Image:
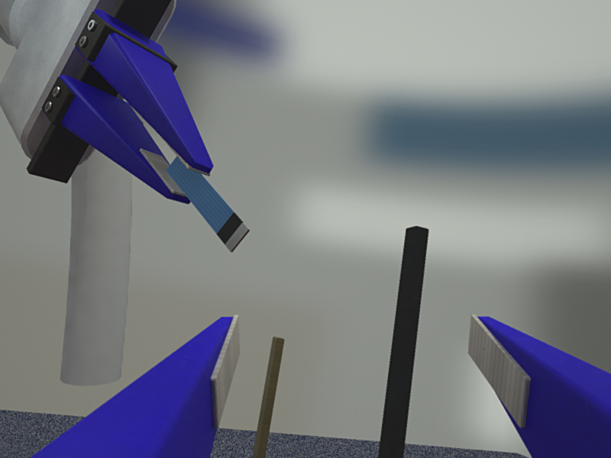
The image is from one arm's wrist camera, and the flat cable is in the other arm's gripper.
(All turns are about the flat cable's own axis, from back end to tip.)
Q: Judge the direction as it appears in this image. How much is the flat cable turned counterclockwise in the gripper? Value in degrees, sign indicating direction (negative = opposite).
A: -5.5

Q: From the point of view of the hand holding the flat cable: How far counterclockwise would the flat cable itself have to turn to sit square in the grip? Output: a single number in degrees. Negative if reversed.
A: -5.5

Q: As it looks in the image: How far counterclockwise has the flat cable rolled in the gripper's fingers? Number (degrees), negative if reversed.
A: -5.5
